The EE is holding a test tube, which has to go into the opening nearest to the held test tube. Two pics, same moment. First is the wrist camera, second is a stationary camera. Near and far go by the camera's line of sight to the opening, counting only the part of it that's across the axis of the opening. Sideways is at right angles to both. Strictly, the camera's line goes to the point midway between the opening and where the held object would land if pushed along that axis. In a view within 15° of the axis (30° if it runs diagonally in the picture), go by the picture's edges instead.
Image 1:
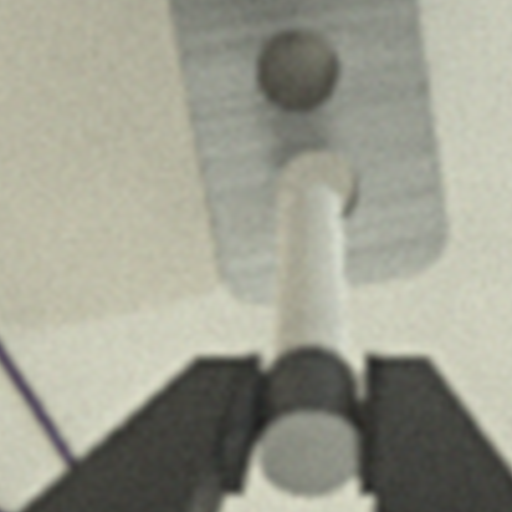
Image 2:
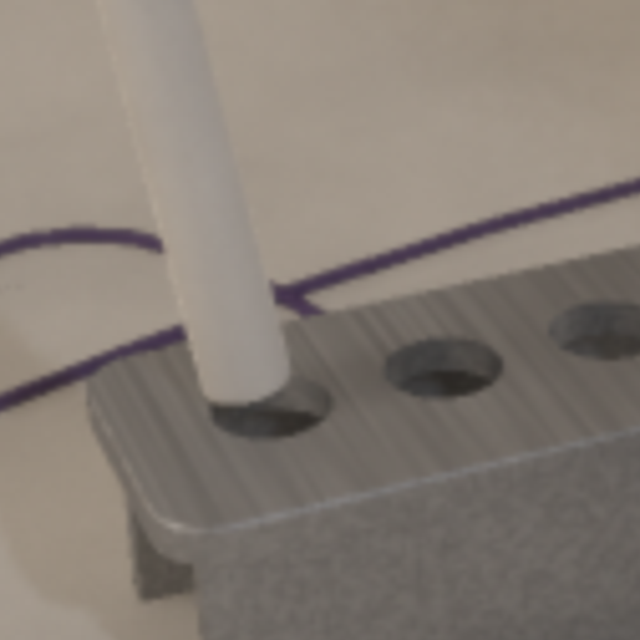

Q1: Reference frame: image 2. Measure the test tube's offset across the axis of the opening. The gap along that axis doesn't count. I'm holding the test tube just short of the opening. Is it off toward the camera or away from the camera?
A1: It's off away from the camera.

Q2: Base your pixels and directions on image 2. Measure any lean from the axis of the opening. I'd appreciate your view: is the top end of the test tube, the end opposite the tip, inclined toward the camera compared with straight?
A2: No

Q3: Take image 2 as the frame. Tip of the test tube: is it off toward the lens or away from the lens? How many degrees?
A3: Toward the lens, 6°

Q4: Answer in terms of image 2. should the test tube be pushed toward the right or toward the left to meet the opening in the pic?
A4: toward the right

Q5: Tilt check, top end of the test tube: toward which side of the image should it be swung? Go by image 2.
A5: Right

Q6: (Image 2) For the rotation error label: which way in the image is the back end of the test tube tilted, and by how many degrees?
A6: Left, 9°
